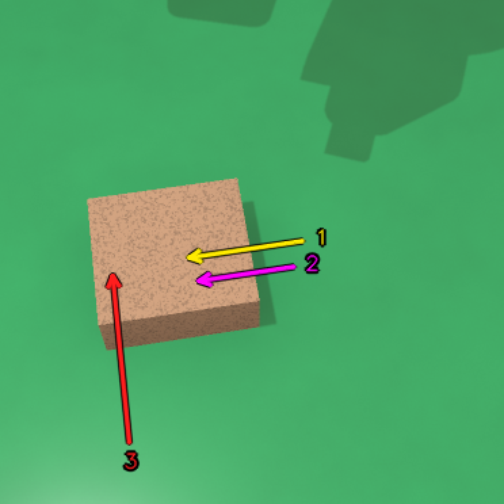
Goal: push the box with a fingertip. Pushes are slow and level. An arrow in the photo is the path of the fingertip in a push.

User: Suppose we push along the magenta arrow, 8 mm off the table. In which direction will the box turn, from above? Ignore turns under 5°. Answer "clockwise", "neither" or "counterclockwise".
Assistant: clockwise
